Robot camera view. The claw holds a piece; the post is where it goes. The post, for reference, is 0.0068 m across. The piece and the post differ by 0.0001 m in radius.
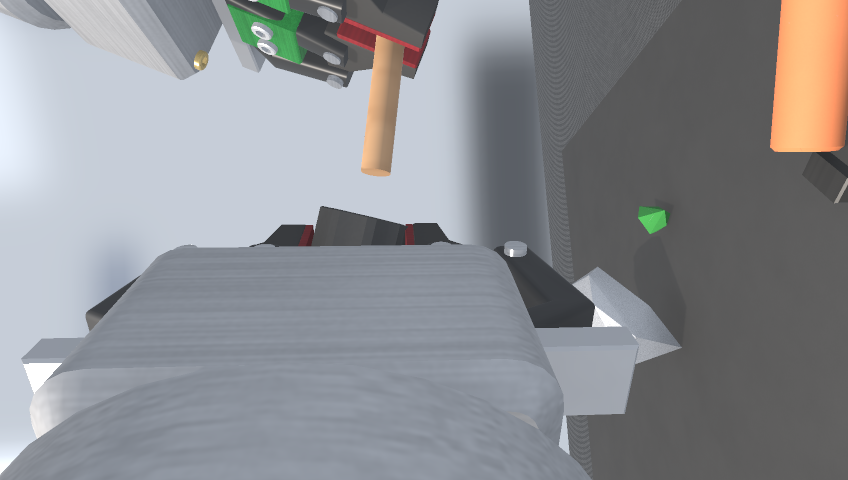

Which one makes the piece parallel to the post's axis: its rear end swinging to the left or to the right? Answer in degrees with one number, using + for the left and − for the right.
-7

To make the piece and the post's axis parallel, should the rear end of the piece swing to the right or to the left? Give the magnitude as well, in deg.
right, 7°

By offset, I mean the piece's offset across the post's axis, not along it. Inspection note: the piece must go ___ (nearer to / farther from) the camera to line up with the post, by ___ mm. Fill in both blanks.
Nearer to, 4 mm

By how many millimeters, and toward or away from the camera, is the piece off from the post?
4 mm away from the camera.

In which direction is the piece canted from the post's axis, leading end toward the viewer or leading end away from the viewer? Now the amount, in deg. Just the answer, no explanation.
toward, 8°
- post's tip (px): (375, 172)
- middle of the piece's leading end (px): (365, 216)
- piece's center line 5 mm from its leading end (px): (360, 237)
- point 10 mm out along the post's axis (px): (370, 215)
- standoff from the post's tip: 10 mm
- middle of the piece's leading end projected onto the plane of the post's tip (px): (370, 176)
